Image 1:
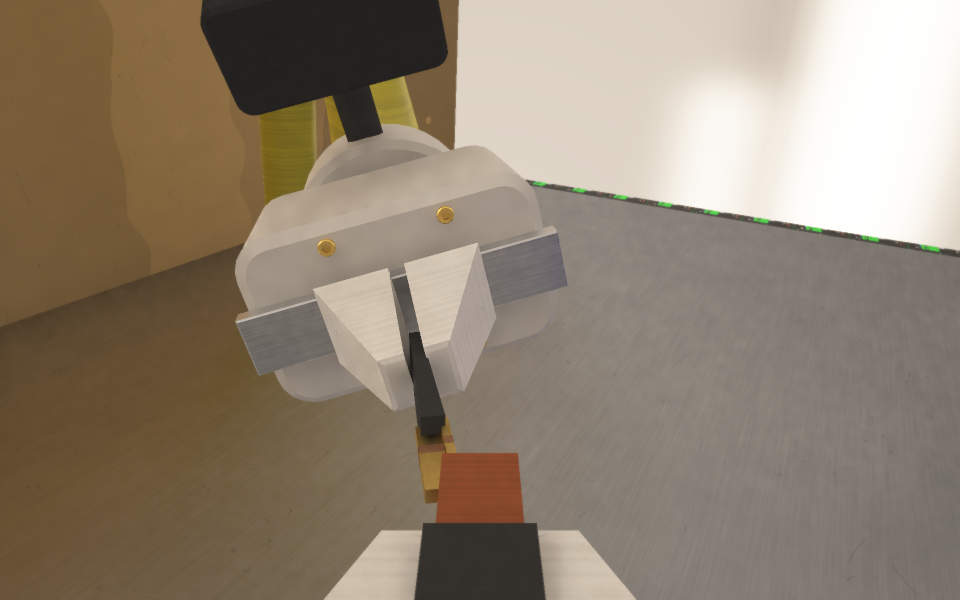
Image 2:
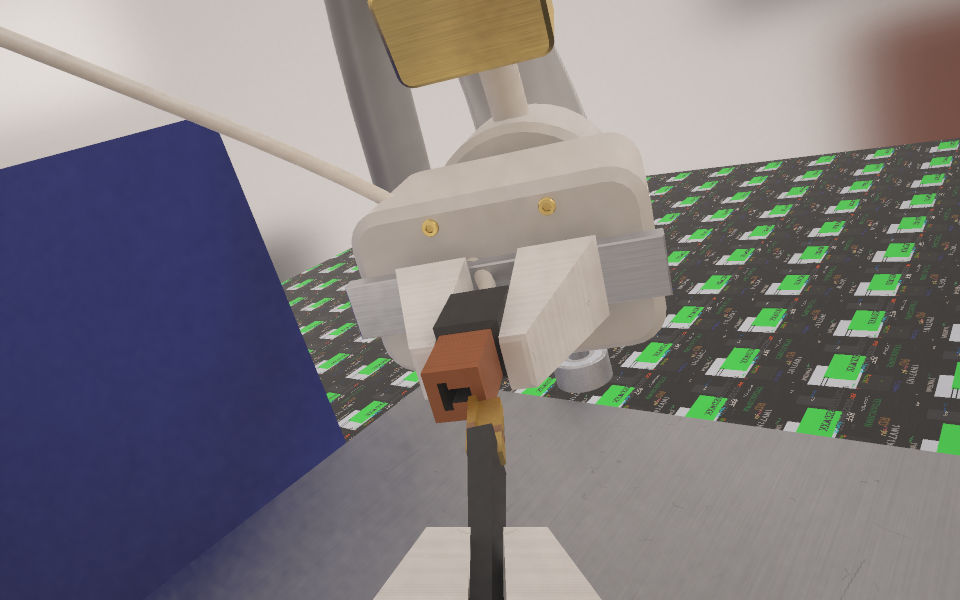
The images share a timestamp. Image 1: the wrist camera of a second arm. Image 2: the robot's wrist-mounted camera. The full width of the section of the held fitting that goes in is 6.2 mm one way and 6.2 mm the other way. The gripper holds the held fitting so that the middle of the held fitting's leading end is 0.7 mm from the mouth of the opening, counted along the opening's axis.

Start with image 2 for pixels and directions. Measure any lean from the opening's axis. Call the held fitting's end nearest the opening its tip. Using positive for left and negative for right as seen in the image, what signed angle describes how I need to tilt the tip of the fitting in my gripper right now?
-8.4°
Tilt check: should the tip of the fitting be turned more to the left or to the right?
right
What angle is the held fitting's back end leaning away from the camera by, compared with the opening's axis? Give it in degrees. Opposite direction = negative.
-5.4
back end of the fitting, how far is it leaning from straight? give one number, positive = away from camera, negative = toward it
-5.4°
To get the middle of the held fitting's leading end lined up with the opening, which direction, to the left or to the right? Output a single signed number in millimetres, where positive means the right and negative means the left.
-6.5
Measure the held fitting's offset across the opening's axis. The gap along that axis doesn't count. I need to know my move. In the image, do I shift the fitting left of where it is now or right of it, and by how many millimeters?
Left of it, 6.5 mm
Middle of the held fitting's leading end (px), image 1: (443, 495)
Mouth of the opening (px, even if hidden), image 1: (479, 484)
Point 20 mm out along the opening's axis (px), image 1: (479, 417)
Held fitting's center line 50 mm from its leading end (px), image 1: (417, 357)
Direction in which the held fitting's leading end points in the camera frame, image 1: [0.17, 0.37, -0.91]
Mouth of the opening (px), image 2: (456, 395)
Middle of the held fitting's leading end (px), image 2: (486, 405)
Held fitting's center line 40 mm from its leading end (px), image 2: (487, 551)
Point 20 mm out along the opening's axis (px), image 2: (432, 458)
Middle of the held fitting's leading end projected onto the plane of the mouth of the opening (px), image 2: (487, 403)
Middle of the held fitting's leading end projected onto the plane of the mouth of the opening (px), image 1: (443, 497)
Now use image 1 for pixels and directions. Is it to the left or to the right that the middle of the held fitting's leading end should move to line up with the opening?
Right
